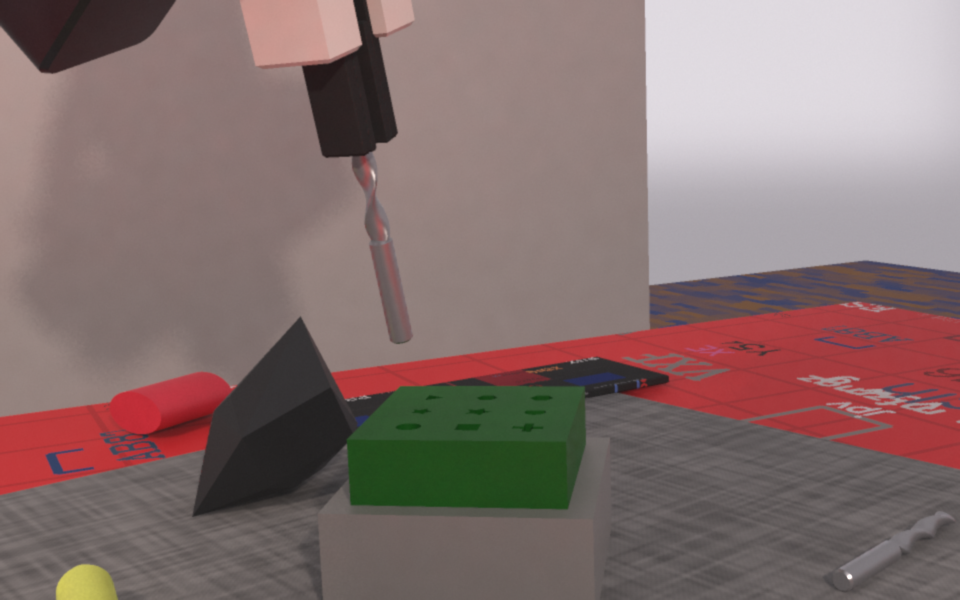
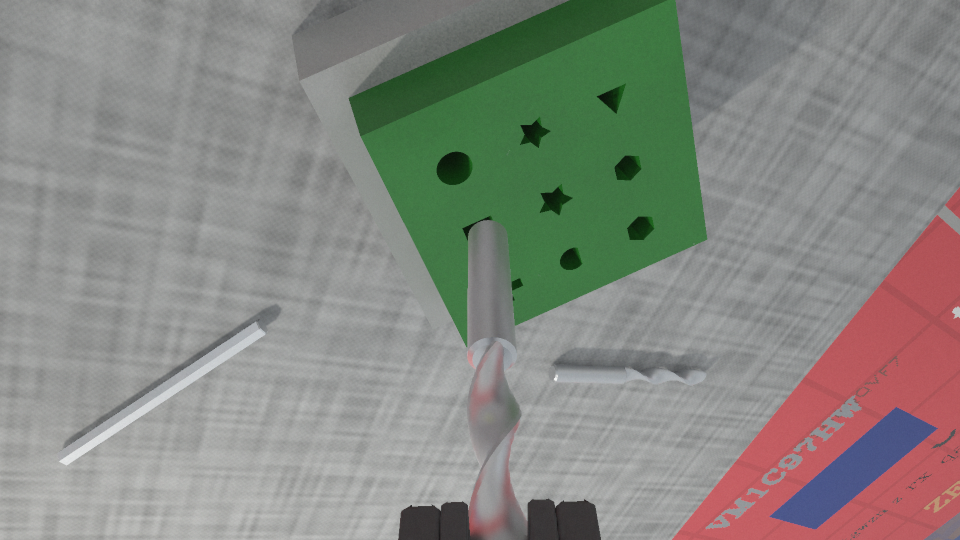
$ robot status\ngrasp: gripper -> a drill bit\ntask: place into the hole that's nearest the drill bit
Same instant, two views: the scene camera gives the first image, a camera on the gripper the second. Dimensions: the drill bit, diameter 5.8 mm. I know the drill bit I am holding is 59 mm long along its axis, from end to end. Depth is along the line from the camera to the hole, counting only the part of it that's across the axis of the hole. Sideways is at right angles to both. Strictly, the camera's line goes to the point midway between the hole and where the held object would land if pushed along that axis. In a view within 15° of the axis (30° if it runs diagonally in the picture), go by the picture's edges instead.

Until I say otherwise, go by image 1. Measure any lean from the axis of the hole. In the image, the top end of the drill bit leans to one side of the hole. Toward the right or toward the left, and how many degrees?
Toward the left, 9°

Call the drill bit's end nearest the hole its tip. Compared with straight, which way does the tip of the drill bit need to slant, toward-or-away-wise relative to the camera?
Toward the camera

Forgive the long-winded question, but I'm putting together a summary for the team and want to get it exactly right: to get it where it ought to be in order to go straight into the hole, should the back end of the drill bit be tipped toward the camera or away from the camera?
Away
